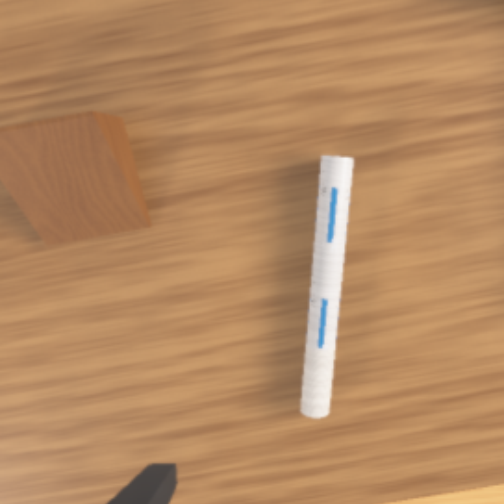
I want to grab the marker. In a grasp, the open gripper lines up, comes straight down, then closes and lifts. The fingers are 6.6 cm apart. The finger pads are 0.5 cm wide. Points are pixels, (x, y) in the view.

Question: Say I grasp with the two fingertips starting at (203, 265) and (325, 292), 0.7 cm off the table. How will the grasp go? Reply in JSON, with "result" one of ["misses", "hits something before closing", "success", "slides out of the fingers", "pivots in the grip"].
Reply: {"result": "hits something before closing"}
